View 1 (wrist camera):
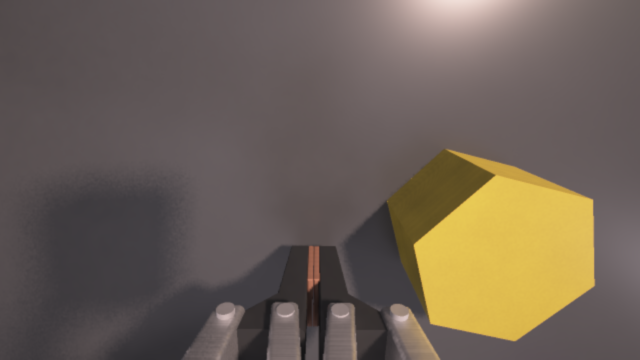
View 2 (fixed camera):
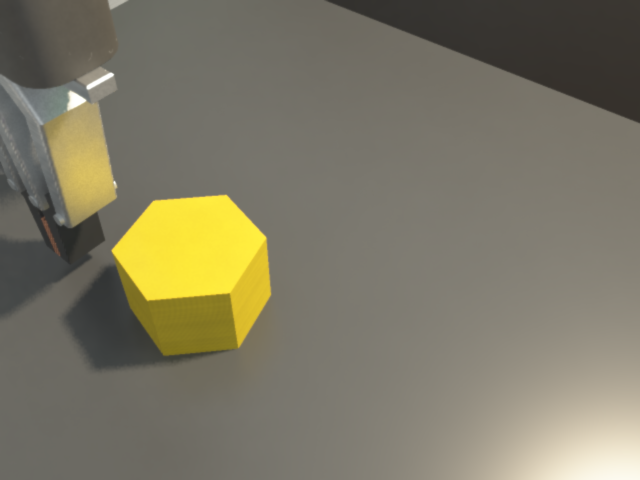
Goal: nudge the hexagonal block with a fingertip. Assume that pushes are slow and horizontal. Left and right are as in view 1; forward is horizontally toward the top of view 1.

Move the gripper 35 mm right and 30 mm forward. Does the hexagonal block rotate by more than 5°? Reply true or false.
true

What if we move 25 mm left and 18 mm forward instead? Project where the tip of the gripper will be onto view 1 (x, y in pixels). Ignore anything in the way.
(245, 225)

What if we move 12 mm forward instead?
(313, 239)
